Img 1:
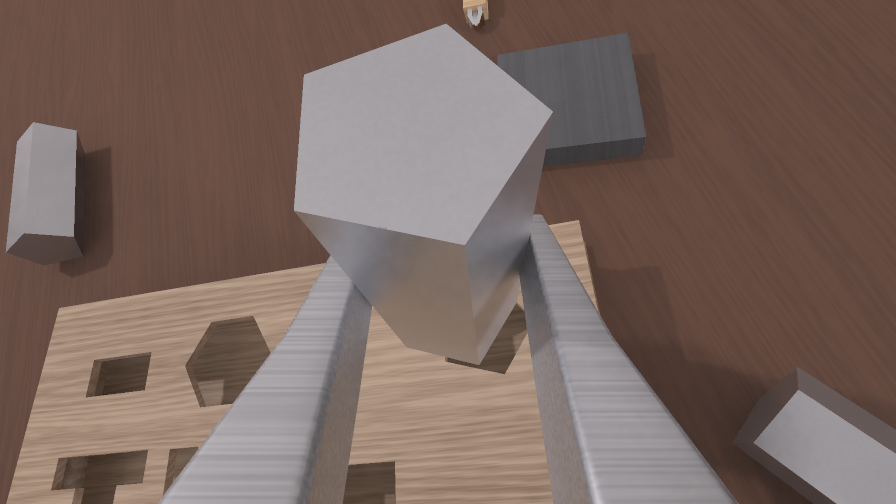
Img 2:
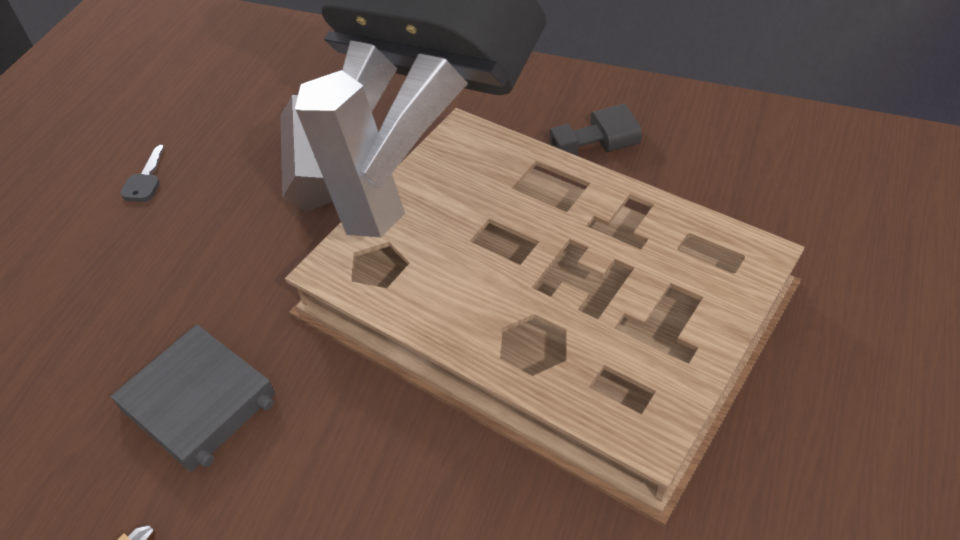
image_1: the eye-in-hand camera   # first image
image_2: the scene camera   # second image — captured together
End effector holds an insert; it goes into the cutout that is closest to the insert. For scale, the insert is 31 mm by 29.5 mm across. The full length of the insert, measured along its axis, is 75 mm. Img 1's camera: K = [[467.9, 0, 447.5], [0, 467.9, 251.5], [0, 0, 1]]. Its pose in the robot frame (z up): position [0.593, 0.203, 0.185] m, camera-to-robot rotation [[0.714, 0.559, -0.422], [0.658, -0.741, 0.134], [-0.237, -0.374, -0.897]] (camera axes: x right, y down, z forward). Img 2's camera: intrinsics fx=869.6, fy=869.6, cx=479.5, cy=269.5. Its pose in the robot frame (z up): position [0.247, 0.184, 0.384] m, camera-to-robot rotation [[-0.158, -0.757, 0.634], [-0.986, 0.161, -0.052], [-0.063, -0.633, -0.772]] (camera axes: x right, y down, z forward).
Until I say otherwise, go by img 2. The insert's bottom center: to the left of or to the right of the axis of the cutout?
Right
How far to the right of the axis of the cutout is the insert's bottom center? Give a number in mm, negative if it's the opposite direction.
+3.3
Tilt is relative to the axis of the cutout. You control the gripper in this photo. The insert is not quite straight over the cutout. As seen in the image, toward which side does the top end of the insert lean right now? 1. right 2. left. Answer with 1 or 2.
2
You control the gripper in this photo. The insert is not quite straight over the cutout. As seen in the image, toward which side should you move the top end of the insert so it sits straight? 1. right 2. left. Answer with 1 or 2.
1
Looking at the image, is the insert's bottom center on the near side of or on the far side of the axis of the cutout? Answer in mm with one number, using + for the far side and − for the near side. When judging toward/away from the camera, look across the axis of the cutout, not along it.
+0.5
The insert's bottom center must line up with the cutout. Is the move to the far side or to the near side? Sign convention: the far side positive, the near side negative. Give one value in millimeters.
-0.5
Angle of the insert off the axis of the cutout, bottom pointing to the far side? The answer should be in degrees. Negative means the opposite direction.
-7
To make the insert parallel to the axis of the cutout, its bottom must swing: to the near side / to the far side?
Far side
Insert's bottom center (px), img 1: x=454, y=307
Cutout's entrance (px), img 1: x=483, y=326
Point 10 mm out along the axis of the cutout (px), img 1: x=477, y=319
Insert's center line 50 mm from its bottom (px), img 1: x=434, y=223
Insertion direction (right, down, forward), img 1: [0.24, 0.37, 0.90]
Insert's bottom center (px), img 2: x=373, y=218
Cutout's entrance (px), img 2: x=378, y=265
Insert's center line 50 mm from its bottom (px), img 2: x=344, y=138
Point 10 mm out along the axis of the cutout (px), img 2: x=375, y=252
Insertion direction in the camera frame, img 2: [0.06, 0.63, 0.77]
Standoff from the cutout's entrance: 35.1 mm
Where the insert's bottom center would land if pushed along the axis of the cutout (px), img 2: x=384, y=263
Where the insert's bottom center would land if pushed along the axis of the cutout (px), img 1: x=478, y=335
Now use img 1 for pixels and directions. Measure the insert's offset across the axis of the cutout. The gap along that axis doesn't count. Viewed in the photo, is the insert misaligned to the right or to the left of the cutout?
Left
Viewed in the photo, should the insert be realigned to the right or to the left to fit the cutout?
Right
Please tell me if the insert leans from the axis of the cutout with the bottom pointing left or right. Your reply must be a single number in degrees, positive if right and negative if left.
-9
